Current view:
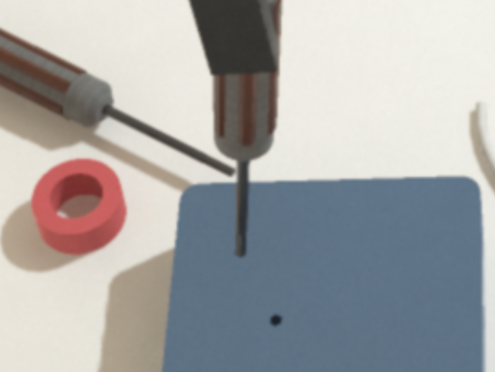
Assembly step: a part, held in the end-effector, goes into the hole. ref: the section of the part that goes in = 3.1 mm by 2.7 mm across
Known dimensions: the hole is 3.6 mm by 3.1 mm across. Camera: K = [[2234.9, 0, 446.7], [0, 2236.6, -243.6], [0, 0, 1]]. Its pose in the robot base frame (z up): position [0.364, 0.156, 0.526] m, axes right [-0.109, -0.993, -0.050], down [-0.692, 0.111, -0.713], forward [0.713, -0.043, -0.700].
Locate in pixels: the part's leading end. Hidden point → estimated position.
(240, 252)

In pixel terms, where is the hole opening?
(275, 320)

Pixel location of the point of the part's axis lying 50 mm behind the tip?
(244, 131)

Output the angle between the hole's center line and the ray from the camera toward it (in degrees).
32.2 degrees

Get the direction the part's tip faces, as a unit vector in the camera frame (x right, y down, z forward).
[-0.08, 0.71, 0.70]

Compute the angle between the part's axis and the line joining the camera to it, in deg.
33.1 degrees

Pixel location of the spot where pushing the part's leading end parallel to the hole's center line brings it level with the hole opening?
(254, 321)

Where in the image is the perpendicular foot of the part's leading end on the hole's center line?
(262, 251)

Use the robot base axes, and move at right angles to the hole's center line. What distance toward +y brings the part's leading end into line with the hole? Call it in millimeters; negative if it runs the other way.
-5.4

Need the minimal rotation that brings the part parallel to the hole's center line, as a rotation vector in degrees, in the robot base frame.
[-7, 1, 0]

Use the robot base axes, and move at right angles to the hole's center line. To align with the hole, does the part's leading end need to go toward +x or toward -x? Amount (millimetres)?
-x, 0.3 mm

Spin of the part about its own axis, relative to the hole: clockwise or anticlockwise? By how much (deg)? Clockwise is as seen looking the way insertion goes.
Can't tell exactly from this view: somewhere between 20.0 degrees clockwise and 21.0 degrees anticlockwise. A closer look or another angle would help.

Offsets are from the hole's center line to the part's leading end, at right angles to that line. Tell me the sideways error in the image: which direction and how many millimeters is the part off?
Left, 5.4 mm

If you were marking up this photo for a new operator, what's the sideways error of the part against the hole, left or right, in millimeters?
Left, 5.4 mm

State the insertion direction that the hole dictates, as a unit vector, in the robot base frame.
[0.00, 0.00, -1.00]

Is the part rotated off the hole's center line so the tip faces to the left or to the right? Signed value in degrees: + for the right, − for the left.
-7.3
